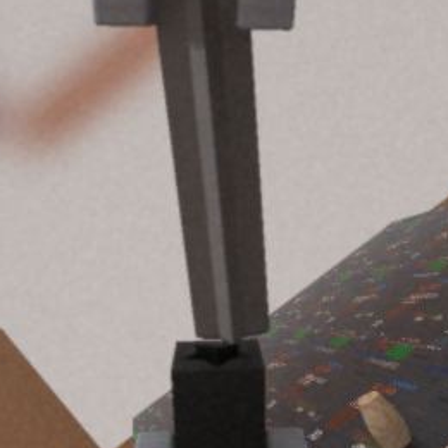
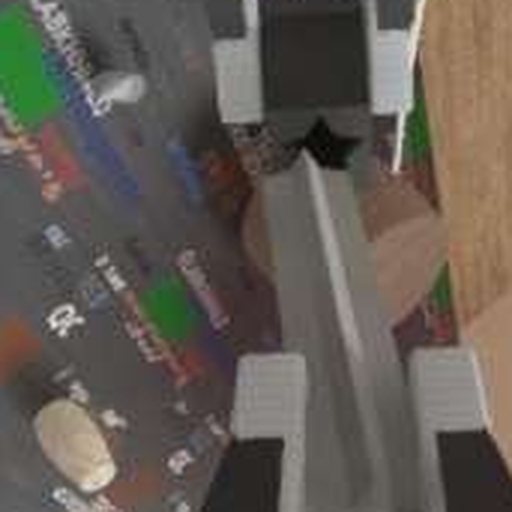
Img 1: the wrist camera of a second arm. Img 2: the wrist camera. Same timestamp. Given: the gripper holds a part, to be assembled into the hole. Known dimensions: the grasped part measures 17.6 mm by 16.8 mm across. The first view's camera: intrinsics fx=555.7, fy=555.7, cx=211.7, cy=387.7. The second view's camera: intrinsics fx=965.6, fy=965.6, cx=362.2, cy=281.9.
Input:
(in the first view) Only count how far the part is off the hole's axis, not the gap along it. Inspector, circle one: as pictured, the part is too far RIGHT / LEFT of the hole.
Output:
Right
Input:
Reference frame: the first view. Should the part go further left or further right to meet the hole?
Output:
left
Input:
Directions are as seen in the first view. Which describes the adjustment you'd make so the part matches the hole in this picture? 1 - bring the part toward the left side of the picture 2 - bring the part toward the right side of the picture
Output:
1
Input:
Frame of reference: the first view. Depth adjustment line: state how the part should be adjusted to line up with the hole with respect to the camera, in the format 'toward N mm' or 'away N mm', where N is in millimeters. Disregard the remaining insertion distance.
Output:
toward 5.3 mm
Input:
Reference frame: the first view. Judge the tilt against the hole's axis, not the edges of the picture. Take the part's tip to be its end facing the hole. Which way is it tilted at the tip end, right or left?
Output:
right
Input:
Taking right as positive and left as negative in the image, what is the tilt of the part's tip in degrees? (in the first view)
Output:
4°
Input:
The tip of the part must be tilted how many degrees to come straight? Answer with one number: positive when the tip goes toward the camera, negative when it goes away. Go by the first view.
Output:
+5°
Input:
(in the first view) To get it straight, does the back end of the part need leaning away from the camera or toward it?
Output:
Away from the camera
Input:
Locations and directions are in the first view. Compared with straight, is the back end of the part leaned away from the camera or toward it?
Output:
Toward the camera
